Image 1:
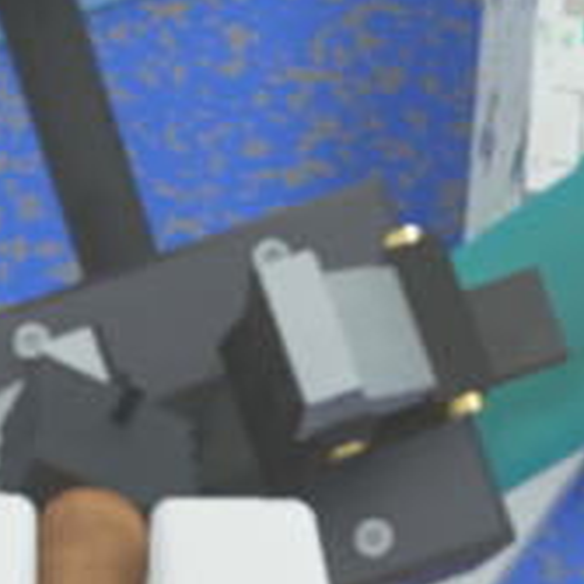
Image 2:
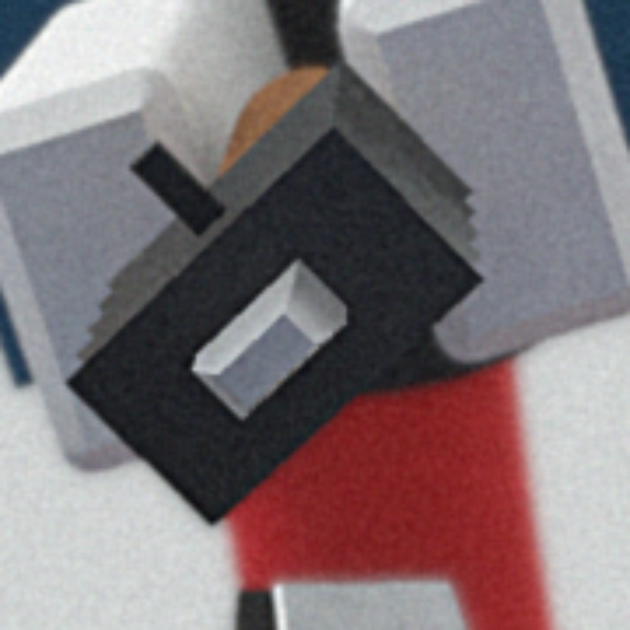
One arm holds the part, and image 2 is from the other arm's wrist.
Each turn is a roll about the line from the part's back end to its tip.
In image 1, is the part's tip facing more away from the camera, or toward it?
Away

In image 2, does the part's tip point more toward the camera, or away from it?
Toward

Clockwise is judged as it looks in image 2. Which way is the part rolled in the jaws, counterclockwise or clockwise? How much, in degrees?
Counterclockwise, 26°

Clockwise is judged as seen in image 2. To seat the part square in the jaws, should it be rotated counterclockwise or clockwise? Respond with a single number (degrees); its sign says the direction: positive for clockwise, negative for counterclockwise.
26

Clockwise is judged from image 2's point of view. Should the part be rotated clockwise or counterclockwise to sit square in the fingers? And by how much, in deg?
Clockwise, 26°
